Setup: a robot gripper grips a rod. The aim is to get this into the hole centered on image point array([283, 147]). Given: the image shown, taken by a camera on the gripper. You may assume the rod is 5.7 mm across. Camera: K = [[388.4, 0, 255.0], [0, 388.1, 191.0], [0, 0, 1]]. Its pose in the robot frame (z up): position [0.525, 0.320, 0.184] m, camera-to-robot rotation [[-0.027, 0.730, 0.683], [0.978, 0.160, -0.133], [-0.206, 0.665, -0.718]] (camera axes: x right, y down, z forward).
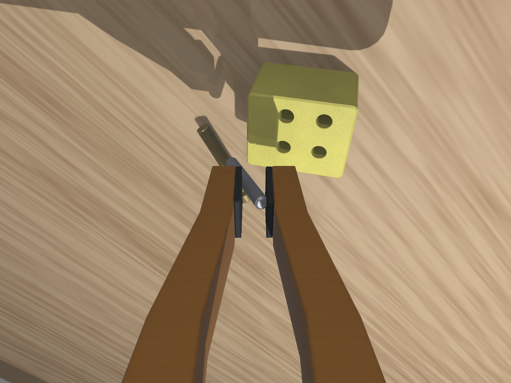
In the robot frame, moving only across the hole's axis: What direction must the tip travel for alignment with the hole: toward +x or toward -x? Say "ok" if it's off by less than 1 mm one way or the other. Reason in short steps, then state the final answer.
Move to the right ≈ 21.1 mm, along [0.23, 0.97, 0.00]
Move away from the viewer ≈ -8.8 mm, along [0.97, -0.23, 0.00]
x: 21.1 × 0.23 + -8.8 × 0.97 = -3.7 mm
Answer: -x
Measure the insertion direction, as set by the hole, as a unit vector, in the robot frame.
[0.00, 0.00, -1.00]
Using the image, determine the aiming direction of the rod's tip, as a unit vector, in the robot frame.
[0.26, -0.51, -0.82]
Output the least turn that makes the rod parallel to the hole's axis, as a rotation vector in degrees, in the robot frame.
[31, 16, 0]
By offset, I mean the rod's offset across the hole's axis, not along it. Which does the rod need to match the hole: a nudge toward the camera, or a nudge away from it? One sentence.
It needs a nudge toward the camera.
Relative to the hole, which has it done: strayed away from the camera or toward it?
away
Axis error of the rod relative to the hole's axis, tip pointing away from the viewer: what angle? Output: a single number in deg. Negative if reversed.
+24
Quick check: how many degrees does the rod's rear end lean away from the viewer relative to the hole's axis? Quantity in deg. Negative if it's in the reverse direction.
-24
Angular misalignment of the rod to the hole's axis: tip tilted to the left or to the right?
left
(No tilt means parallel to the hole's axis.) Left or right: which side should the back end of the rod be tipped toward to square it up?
Left
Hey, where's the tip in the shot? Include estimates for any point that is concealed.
(231, 162)
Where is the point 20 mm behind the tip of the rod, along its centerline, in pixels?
(244, 179)
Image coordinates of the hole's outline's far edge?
(280, 152)
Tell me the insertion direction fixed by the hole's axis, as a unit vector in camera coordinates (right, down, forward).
[0.21, -0.66, 0.72]
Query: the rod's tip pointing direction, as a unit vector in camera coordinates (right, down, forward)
[-0.33, -0.44, 0.83]
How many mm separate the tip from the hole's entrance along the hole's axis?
12.6 mm
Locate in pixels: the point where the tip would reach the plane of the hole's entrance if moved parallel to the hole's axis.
(237, 146)
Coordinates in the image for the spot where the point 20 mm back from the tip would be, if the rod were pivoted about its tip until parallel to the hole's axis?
(219, 190)
